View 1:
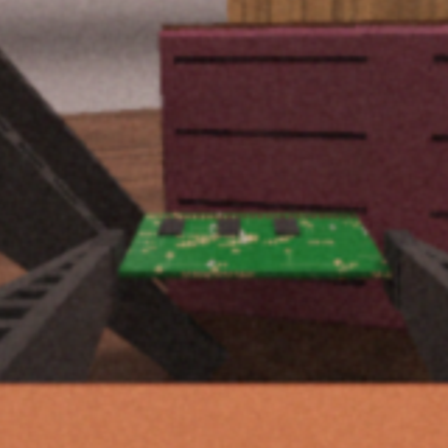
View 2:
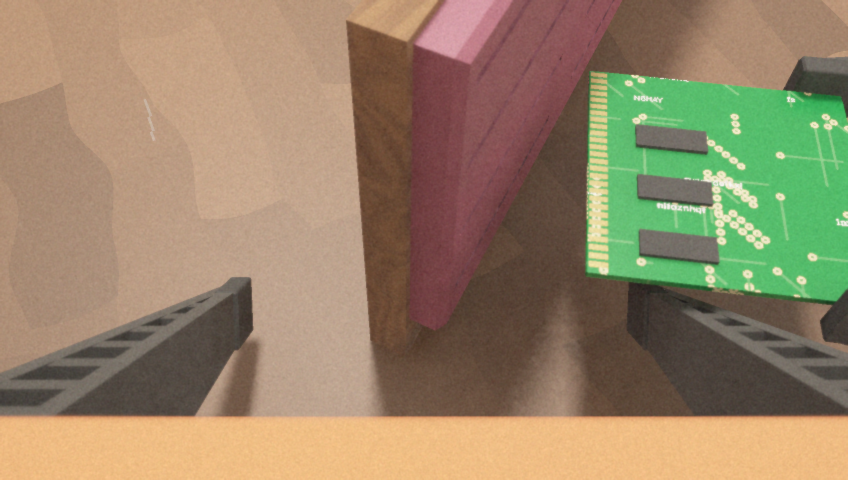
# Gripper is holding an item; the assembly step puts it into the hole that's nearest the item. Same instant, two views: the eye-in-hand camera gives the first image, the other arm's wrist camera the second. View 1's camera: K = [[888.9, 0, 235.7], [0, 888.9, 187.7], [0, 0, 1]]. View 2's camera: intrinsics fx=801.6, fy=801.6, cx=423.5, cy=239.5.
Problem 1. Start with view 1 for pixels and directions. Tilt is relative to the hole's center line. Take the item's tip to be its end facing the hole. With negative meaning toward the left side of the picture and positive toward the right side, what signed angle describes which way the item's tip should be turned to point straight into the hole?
+19.0°
